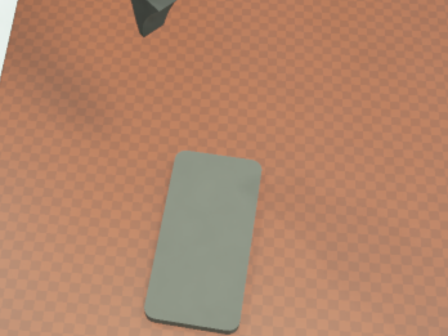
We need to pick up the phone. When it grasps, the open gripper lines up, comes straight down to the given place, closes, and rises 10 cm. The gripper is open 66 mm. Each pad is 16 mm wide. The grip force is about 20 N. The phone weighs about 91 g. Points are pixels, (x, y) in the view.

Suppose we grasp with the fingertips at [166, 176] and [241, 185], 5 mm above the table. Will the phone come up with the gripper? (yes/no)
no
